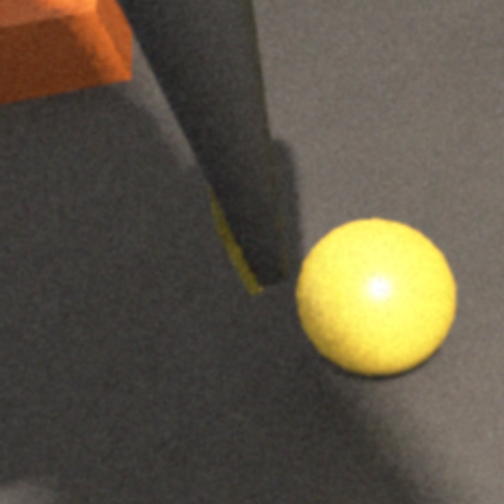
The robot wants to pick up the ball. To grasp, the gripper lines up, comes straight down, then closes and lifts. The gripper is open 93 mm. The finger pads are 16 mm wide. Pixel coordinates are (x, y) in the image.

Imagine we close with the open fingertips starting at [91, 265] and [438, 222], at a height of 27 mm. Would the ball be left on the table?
Yes.
